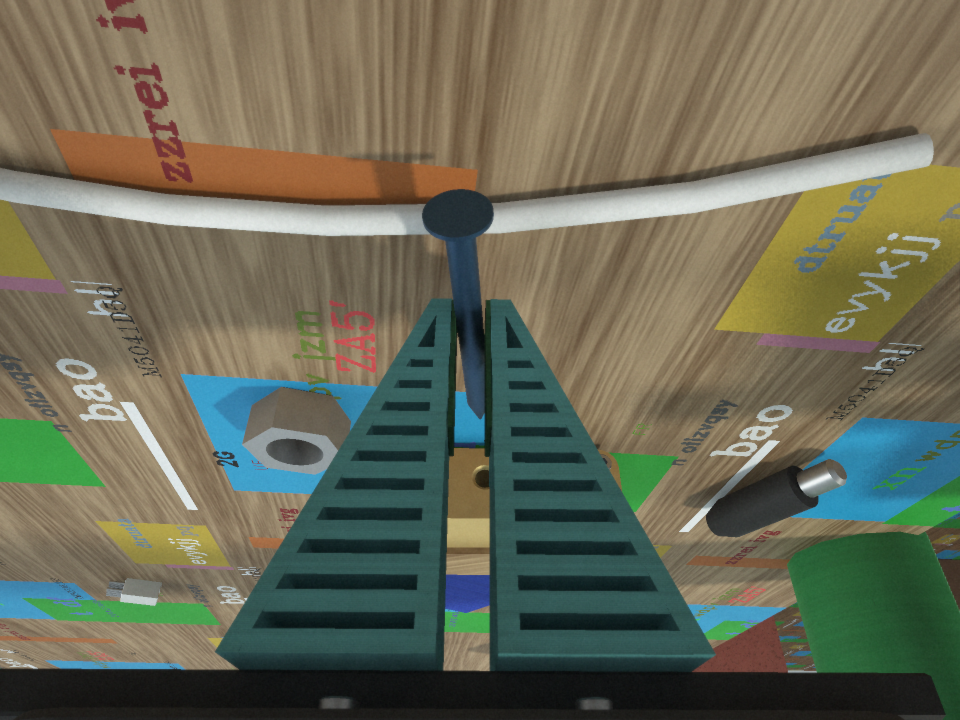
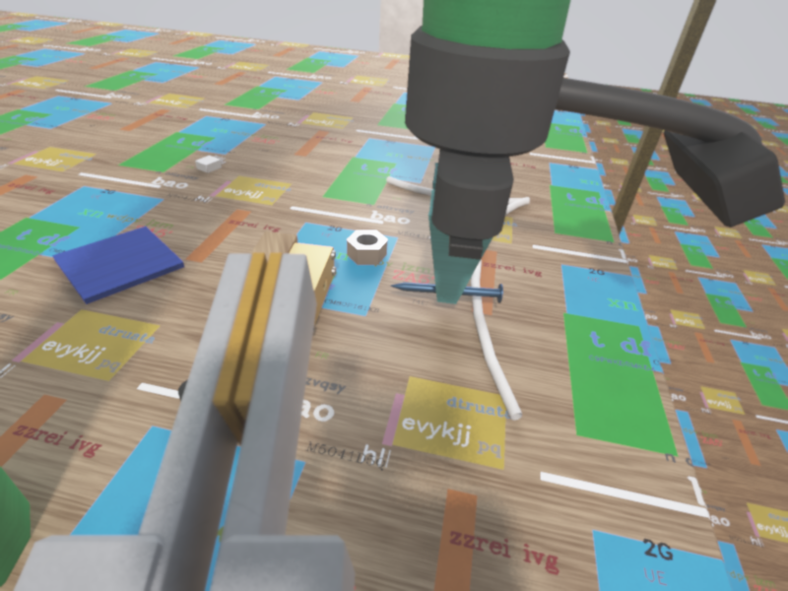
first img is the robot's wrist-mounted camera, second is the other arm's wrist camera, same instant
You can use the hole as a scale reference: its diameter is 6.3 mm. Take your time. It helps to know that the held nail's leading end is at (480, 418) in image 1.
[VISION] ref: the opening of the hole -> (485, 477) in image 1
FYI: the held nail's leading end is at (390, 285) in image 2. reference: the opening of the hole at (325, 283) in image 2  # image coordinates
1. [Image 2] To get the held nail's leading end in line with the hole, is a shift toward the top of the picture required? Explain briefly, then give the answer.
Tip at (390, 285), hole at (325, 283)
Gap along the axis ≈ 41.1 mm
Pushed straight in, it lands at (326, 278)
Its miss has a component of 6.0 px toward the top of the picture
Scale that way ≈ 1.58 px/mm
Offset = 6.0 / 1.58 = 3.8 mm
Final answer: no
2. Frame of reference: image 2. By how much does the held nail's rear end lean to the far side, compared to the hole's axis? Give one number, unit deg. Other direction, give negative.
3
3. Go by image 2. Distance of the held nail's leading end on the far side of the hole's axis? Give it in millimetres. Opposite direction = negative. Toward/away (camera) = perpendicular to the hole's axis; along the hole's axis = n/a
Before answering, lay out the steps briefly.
Image 2: tip at (390, 285), hole at (325, 283)
Image 1: tip at (480, 418), hole at (485, 477)
Let g be the gap along the axis, d the offset away from image 2's camera, and s the offset downward in image 2
s ≈ -3.8 mm
In image 2 it looks 40.2 mm out along the axis: 0.98 g + 0.21 d = 40.2
In image 1 it looks -2.1 mm across the axis (right is positive): -0.83 d + 0.57 s = -2.1
Solving: g = 41.0 mm, d = -0.1 mm
Final answer: -0.1
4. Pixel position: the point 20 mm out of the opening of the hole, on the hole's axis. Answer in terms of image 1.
(486, 446)
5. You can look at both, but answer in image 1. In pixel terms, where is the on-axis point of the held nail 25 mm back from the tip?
(474, 362)
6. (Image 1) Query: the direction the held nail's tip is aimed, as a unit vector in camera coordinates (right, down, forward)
[0.06, 0.59, 0.81]
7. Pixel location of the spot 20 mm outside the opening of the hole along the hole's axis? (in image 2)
(356, 287)
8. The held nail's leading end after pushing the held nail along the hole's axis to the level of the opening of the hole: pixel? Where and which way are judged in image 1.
(477, 485)
